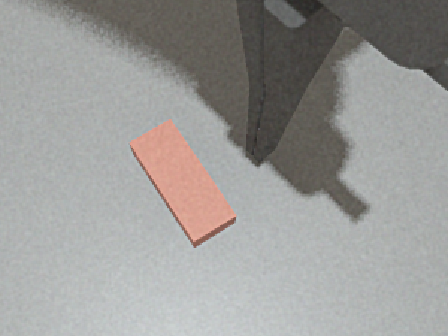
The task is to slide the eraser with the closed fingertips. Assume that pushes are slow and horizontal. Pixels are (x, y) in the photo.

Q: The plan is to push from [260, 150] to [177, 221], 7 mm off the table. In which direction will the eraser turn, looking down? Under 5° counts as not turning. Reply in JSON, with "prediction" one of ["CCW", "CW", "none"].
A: {"prediction": "CW"}
